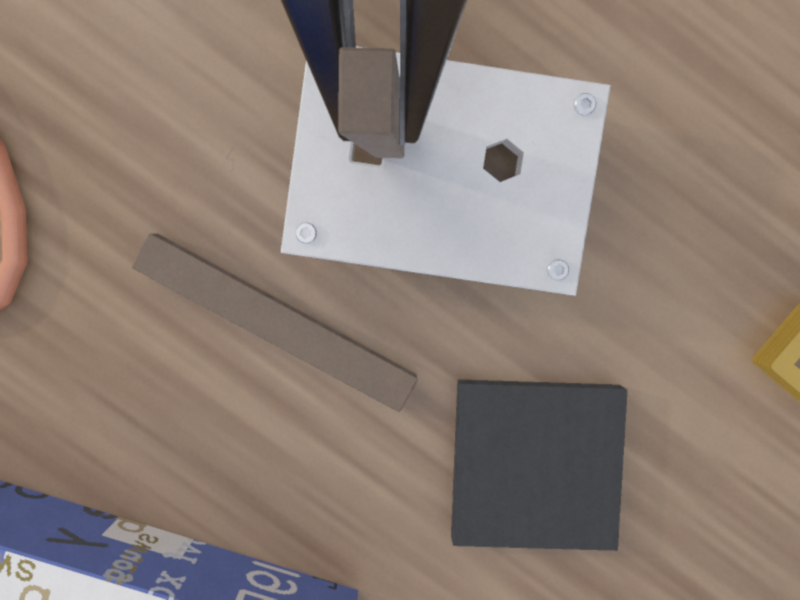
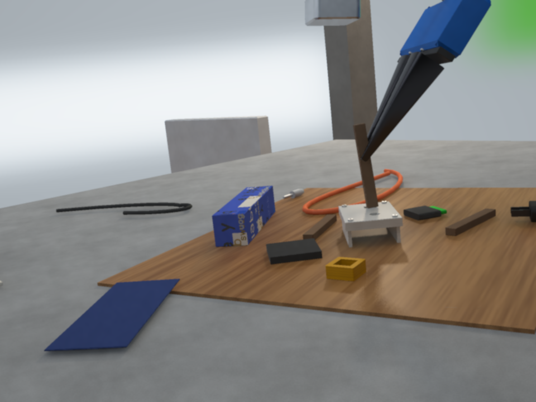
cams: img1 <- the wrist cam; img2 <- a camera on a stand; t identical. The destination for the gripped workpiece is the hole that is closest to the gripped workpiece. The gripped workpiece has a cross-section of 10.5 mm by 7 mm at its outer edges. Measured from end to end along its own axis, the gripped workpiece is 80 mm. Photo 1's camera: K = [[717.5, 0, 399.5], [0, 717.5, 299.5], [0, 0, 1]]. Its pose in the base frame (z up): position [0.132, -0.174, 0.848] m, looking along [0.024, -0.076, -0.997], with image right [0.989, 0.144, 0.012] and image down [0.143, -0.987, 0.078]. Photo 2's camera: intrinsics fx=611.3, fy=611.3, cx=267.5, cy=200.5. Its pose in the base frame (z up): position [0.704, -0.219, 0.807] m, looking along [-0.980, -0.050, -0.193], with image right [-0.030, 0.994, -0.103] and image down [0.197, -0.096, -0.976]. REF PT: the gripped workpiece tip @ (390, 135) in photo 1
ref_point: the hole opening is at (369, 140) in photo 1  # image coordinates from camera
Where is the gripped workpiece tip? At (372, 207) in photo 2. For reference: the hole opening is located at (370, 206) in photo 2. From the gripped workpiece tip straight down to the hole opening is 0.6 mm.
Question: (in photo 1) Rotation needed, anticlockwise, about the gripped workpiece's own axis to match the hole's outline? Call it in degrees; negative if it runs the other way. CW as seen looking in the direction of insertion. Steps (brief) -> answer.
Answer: Across its leading end, its midline runs from (377, 134) to (403, 135)
Matched to the hole, that would run from (377, 133) to (403, 137)
So it's rolled about 7° anticlockwise
Answer: -7

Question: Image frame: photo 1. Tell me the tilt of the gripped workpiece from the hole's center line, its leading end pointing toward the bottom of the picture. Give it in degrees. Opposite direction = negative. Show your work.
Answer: Leading end at (390, 135)
50 mm back along its center line: (379, 114)
If it were straight, that would be at (389, 89)
The difference has a component of 24.8 px toward the bottom of the picture
At about 6.17 px/mm, that's 24.8 / 6.17 = 4.0 mm
Its top leans asin(4.0 / 50) = 5° that way, so its leading end points toward the top of the picture
Answer: -5

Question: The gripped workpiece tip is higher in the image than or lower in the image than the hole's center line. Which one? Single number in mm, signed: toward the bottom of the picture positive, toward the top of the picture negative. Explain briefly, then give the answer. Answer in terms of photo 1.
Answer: Leading end at (390, 135), hole at (369, 140)
Gap along the axis ≈ 0.6 mm
Pushed straight in, it lands at (390, 135)
Its miss has a component of 4.6 px toward the top of the picture
Scale that way ≈ 4.31 px/mm
Offset = 4.6 / 4.31 = 1.1 mm
Answer: -1.1
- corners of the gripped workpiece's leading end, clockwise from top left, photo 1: (377, 113), (403, 114), (402, 156), (376, 155)
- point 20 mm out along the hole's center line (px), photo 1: (366, 126)
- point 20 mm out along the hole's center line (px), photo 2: (368, 186)
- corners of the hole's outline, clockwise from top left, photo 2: (364, 206), (375, 205), (376, 207), (364, 208)
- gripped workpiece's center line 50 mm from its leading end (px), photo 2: (364, 155)
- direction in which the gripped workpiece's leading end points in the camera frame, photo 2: [0.19, 0.97, 0.17]
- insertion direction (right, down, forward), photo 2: [0.10, 0.98, 0.19]
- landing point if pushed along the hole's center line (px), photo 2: (372, 207)
